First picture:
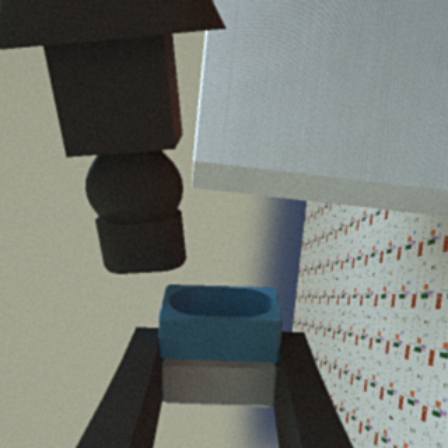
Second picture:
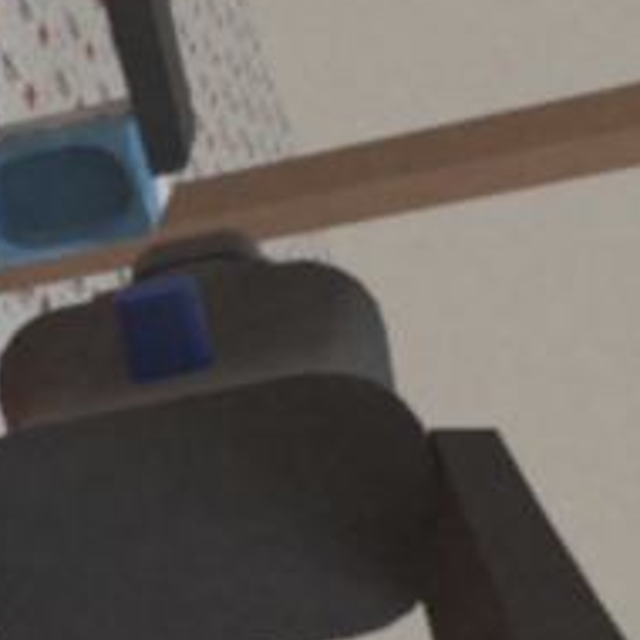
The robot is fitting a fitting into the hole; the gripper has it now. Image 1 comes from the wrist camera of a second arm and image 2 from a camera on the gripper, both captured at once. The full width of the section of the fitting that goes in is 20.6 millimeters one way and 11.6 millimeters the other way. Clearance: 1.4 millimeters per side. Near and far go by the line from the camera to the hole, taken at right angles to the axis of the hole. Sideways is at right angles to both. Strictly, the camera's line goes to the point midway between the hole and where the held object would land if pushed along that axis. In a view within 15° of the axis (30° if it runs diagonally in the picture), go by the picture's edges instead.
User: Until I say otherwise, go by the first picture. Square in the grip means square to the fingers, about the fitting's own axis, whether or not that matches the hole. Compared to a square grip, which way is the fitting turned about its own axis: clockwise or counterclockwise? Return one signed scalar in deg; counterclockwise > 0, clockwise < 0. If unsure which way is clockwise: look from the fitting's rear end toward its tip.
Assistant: +13
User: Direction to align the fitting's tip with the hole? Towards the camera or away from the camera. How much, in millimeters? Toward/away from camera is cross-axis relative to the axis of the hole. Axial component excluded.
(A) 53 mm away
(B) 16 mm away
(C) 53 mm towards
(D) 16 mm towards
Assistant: D
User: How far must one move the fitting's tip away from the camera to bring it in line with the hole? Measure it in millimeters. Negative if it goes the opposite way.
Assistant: -16
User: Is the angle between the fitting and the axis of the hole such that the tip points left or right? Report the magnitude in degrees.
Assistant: right, 6°
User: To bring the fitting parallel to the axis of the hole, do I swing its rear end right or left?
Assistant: right
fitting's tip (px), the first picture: [145, 264]
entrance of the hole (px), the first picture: [220, 301]
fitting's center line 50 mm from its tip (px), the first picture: [110, 31]
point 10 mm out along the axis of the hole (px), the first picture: [222, 259]
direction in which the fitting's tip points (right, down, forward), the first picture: [0.08, 0.86, 0.50]
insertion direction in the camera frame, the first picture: [-0.02, 0.86, 0.50]
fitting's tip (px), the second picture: [197, 270]
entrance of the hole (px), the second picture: [57, 197]
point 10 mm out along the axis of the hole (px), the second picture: [43, 216]
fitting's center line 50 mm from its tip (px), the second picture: [195, 402]
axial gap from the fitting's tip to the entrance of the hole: 2 mm
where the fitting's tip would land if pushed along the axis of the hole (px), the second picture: [199, 265]
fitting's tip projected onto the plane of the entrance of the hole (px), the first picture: [146, 272]
